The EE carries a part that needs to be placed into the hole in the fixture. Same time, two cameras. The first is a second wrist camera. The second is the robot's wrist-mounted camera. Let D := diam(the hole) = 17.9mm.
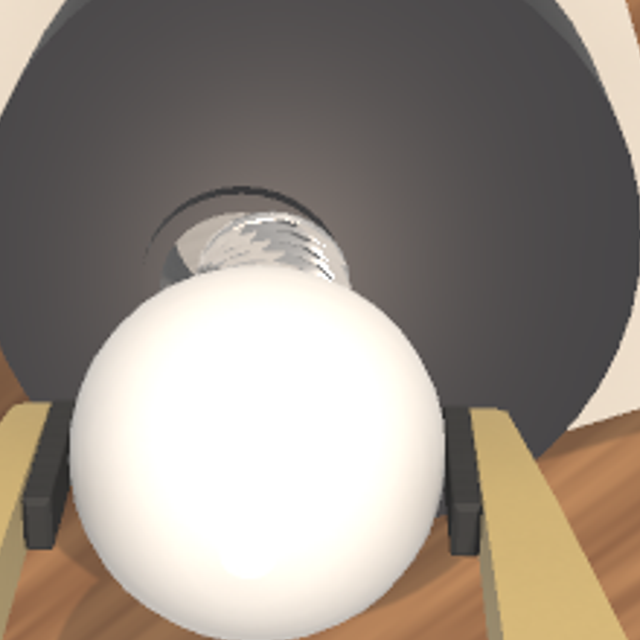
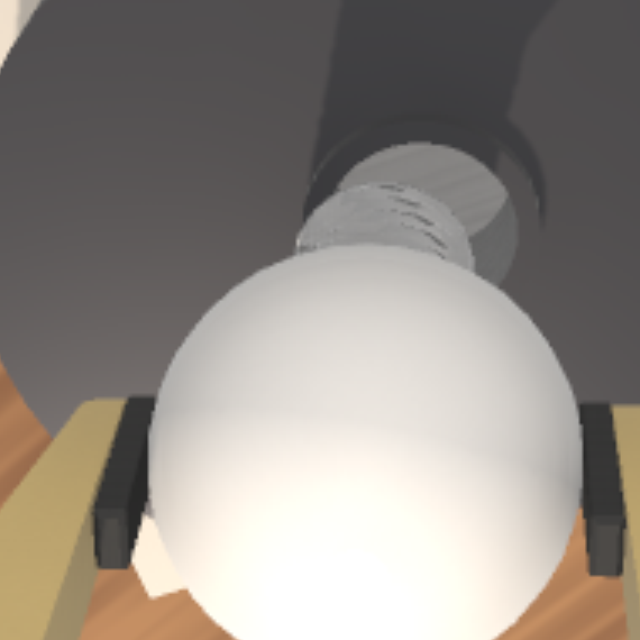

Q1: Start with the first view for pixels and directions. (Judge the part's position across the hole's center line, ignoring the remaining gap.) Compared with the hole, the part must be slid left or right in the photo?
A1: Left

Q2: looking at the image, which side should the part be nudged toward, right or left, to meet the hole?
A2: left

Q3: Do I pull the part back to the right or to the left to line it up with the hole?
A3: left

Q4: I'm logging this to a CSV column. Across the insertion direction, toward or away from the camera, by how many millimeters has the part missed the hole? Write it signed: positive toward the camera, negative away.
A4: 2.3
